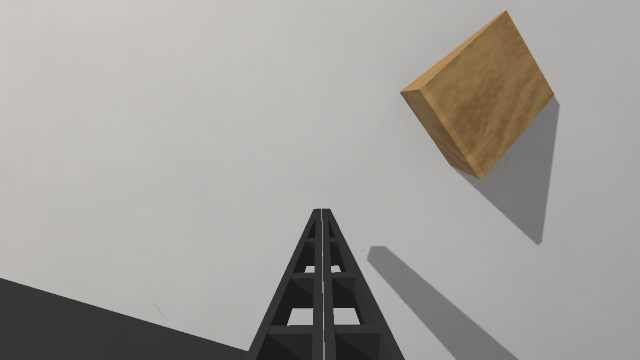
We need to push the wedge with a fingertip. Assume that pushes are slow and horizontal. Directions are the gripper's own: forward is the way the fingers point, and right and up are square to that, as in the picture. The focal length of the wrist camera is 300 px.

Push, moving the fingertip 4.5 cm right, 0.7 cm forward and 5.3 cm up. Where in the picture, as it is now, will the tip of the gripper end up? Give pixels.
(450, 70)

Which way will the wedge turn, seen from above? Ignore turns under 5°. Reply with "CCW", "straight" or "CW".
CW

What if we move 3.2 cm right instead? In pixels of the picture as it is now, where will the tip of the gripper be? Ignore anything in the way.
(404, 217)

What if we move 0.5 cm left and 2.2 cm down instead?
(311, 265)
